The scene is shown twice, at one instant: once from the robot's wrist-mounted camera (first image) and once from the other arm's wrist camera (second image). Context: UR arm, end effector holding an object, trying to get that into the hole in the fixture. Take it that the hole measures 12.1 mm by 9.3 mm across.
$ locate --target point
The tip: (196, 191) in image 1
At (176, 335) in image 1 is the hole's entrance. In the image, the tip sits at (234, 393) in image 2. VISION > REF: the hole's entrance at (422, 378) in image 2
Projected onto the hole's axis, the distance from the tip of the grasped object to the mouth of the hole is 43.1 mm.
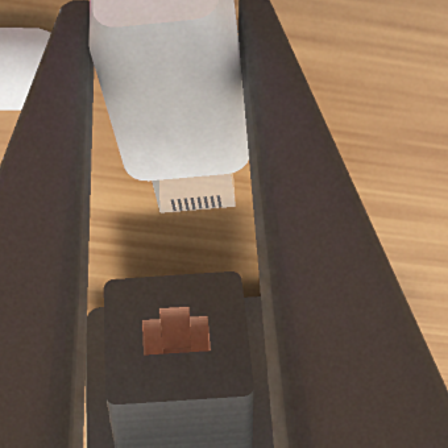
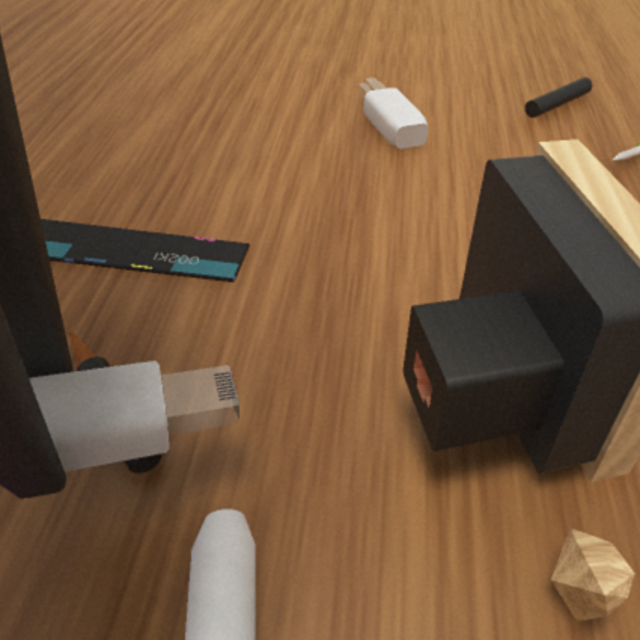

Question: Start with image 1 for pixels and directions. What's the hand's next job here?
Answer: Tilt the object's back end 5° to the right and 6° further from the camera, pivoting on its tip. Move the object 5 mm to the left. Then push it straight in.
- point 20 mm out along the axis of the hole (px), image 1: (171, 275)
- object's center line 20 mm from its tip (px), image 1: (182, 120)
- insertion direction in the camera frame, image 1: [0.06, 0.68, 0.73]
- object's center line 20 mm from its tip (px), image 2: (138, 409)
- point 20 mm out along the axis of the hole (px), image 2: (339, 392)
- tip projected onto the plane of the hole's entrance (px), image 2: (416, 363)
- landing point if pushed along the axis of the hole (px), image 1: (202, 332)
